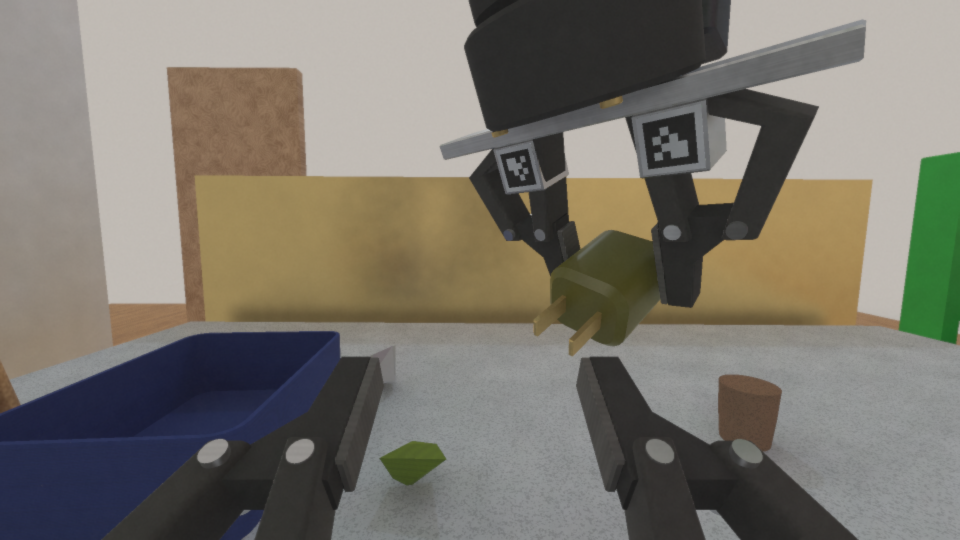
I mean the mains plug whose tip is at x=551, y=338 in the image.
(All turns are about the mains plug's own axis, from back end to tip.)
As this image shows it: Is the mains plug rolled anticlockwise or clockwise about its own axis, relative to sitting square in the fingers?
Clockwise
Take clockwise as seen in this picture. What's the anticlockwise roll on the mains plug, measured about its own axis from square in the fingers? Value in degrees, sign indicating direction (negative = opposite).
-16.7
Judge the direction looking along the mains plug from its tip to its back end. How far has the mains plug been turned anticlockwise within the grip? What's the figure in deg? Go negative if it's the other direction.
-16.7
